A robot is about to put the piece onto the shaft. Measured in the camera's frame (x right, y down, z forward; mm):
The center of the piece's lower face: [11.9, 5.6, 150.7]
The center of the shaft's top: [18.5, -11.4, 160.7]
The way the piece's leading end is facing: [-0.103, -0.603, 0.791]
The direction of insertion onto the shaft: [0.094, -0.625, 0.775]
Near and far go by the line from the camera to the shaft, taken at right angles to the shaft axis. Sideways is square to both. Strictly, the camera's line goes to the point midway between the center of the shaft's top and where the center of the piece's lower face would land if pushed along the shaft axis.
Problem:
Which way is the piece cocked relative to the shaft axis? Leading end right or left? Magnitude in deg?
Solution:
11° left

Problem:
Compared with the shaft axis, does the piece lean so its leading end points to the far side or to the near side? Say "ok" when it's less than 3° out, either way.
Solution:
ok

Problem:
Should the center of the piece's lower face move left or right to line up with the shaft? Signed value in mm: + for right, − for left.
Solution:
5

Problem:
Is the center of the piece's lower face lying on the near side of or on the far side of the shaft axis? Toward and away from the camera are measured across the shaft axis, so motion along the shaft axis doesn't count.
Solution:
Far side
